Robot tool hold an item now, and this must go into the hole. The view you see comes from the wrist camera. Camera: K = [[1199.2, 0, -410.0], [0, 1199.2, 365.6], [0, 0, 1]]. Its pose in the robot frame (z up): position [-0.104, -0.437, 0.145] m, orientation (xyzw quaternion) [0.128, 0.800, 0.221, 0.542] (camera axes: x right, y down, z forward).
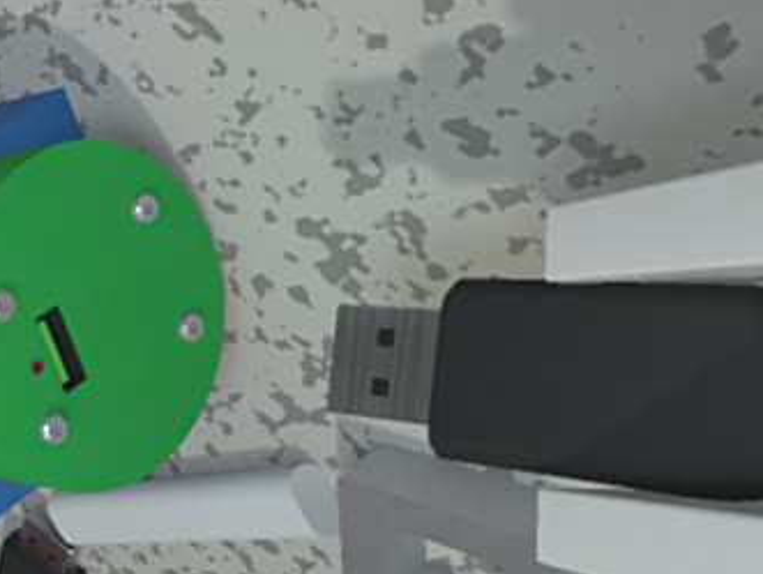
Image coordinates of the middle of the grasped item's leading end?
(343, 358)

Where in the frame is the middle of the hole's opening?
(61, 349)

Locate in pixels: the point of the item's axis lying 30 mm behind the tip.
(680, 388)

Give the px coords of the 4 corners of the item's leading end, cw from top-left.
(336, 303), (362, 304), (350, 412), (324, 412)

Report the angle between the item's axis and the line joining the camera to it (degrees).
57 deg

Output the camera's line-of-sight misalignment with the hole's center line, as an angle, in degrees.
44 deg

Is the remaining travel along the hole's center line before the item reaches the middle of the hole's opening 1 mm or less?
No

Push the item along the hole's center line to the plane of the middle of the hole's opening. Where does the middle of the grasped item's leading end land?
(60, 349)

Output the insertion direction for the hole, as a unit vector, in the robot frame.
[1.00, 0.00, 0.00]

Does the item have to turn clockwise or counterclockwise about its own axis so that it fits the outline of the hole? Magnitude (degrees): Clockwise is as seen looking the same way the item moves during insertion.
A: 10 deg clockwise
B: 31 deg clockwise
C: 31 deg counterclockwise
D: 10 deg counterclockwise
C

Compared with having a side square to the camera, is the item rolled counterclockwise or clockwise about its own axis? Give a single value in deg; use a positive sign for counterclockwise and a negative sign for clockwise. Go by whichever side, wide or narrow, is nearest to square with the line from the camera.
+2

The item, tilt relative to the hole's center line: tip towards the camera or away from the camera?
Towards

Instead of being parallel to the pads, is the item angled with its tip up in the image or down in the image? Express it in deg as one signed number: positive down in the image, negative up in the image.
-5

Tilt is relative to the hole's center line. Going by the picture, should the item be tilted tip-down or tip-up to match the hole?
tip-down

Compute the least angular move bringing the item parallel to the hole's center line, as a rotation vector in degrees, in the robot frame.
[0, 0, 4]
